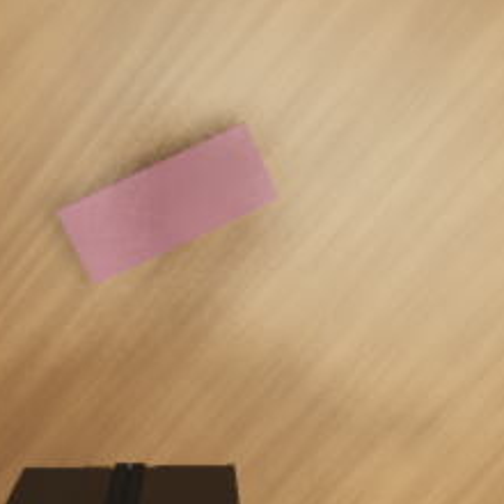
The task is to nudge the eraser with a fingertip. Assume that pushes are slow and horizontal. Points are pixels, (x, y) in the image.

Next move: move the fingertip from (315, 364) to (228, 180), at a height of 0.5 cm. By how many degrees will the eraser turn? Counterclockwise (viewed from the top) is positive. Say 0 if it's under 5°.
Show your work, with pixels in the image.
In the image, it goes mostly up.
The center of mass is at (168, 203).
The push's line passes right of the center of mass.
Pushing up, right of the center of mass, turns it counterclockwise.
Answer: 35
